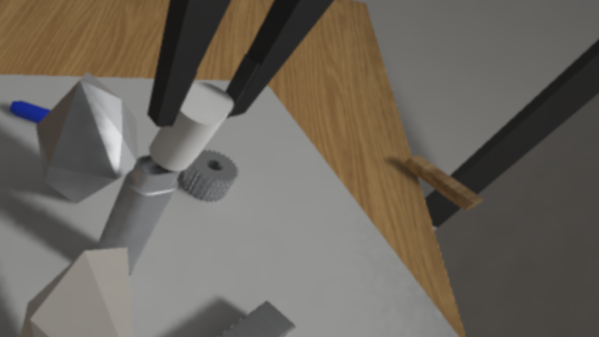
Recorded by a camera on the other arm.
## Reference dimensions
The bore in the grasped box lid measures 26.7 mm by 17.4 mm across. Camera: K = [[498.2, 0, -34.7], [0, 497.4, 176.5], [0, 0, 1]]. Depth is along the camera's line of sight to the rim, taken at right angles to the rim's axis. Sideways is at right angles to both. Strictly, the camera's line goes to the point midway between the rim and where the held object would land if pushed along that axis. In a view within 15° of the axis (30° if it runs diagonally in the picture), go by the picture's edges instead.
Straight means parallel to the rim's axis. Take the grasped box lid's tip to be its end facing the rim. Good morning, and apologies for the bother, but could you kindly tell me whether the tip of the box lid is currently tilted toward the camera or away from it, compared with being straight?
Away
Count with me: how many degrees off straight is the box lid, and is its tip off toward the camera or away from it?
4 degrees, away from the camera.
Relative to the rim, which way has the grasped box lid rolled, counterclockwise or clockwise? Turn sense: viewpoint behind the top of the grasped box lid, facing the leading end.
Counterclockwise
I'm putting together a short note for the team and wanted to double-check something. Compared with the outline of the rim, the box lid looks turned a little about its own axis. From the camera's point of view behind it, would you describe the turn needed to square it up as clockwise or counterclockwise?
Clockwise
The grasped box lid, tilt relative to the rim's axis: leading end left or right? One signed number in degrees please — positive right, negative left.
-5
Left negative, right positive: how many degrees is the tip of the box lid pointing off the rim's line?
-5°
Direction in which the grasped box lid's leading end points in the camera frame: [-0.10, 0.61, 0.79]
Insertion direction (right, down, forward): [-0.05, 0.69, 0.72]
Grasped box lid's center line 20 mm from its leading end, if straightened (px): [188, 120]
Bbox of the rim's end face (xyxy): [136, 152, 182, 176]
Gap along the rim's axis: 11.0 mm
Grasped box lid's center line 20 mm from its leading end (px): [191, 123]
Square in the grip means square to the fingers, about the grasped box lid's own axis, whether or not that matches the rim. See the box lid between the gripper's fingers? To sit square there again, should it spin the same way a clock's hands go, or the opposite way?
It should spin the same way as a clock's hands, by 31°.
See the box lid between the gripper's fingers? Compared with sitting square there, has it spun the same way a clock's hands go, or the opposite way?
It has spun the opposite way to a clock's hands, by 31°.
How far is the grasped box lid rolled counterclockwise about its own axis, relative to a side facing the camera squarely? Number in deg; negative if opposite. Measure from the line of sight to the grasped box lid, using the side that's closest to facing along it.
-7
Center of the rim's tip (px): [159, 164]
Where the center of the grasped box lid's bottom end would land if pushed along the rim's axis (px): [166, 165]
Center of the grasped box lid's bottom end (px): [174, 150]
